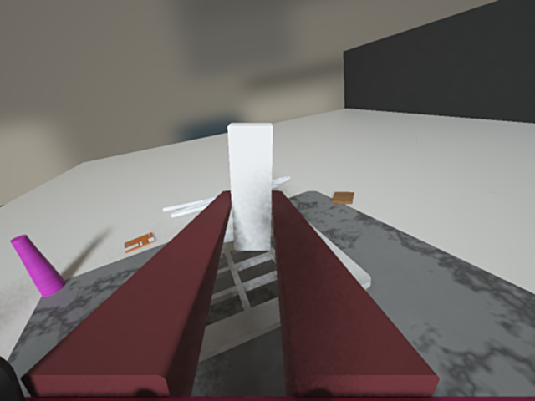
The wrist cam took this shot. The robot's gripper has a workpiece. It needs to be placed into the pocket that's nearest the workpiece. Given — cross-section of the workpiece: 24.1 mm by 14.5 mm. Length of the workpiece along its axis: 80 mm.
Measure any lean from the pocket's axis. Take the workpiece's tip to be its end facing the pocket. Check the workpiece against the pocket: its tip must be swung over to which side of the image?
Right

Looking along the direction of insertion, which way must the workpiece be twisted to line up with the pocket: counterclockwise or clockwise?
counterclockwise

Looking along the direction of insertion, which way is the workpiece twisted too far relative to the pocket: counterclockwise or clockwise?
clockwise

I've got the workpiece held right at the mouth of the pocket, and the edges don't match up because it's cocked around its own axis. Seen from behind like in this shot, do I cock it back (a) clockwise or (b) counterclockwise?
b

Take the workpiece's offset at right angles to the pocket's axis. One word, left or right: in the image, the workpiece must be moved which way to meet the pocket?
left

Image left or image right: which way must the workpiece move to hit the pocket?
Image left

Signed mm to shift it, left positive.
3.5 mm
